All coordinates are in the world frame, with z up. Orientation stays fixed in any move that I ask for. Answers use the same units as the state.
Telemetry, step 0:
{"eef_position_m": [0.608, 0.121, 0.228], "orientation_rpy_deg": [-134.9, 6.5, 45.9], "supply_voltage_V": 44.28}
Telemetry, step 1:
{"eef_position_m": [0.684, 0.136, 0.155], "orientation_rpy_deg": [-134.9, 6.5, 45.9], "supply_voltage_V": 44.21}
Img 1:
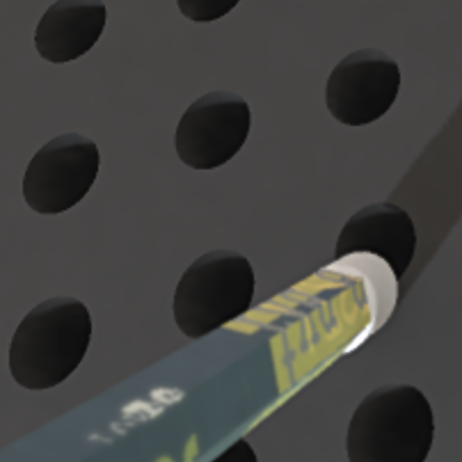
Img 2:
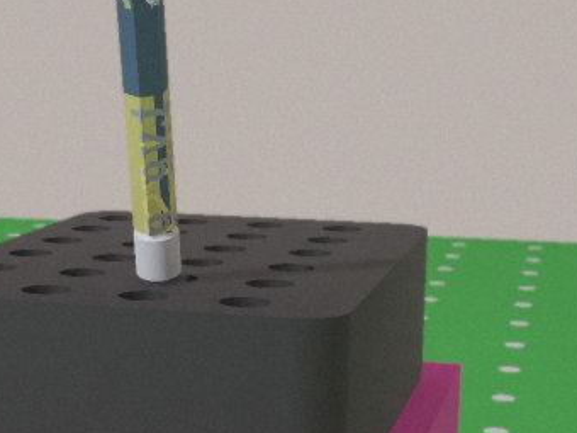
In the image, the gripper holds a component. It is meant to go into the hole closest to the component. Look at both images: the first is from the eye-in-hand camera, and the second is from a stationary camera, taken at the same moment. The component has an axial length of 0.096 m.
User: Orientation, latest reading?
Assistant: [-134.9, 6.5, 45.9]
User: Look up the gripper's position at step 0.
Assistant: [0.608, 0.121, 0.228]
